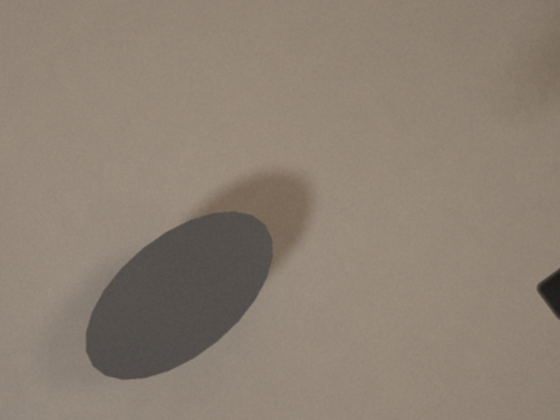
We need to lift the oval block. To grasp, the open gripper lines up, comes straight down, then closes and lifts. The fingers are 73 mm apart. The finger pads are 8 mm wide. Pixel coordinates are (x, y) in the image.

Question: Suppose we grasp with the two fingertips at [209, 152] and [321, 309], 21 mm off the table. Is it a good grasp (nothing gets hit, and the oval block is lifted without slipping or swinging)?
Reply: No
